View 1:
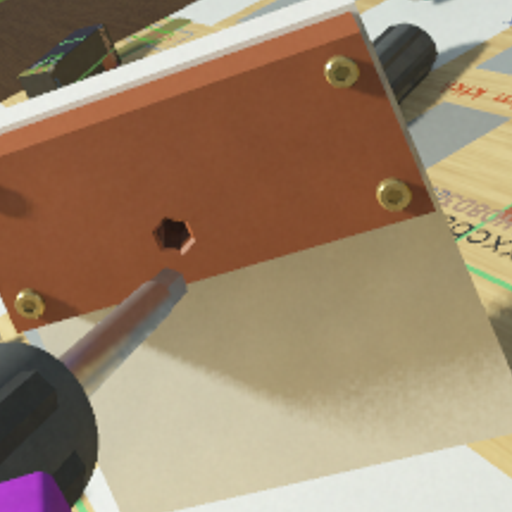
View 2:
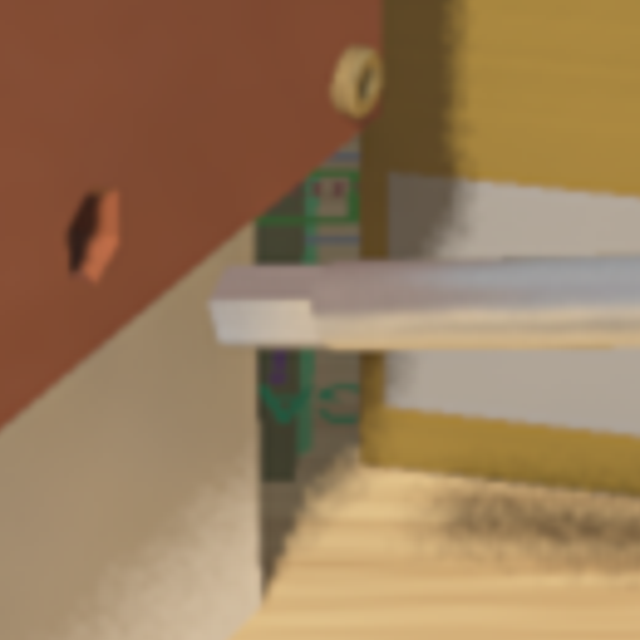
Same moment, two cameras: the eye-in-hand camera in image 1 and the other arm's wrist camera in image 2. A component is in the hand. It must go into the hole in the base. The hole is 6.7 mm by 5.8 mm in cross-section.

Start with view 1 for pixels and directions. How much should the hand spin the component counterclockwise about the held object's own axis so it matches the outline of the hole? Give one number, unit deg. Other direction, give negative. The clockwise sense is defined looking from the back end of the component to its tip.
2
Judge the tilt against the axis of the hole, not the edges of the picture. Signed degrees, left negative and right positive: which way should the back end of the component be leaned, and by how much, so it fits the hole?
+15°
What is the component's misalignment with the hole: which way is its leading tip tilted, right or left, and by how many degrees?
Right, 15 degrees
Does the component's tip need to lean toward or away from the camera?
It needs to lean toward the camera.
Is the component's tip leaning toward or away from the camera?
It's leaning away from the camera.
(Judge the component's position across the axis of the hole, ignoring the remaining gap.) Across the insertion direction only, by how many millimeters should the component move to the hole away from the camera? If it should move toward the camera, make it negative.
-2.7 mm
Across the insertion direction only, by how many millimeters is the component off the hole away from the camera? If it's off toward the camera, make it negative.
+2.7 mm
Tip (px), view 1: [171, 284]
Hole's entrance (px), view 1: [173, 236]
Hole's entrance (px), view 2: [93, 234]
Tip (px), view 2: [232, 307]
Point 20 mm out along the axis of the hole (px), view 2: [333, 295]
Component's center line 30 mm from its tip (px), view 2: [568, 302]
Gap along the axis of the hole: 12.3 mm
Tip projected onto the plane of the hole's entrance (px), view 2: [87, 270]
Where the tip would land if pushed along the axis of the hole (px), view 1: [174, 249]
